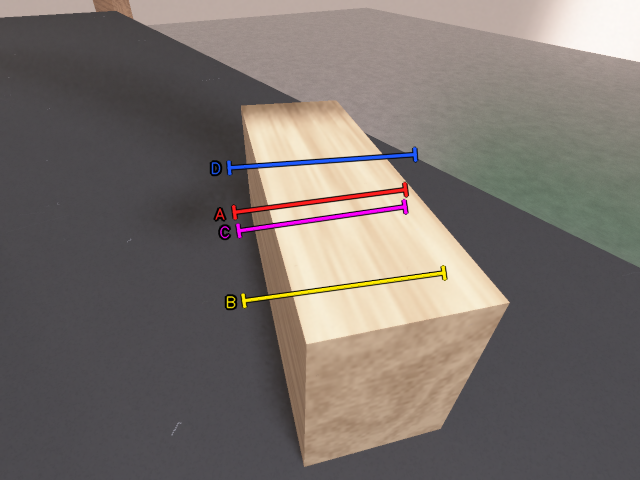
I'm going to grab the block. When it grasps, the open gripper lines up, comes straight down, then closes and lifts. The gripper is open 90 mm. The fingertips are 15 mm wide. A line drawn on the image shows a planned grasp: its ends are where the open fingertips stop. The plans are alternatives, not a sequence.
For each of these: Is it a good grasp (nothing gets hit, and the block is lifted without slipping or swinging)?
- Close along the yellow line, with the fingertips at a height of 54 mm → Yes.
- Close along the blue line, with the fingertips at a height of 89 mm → No.
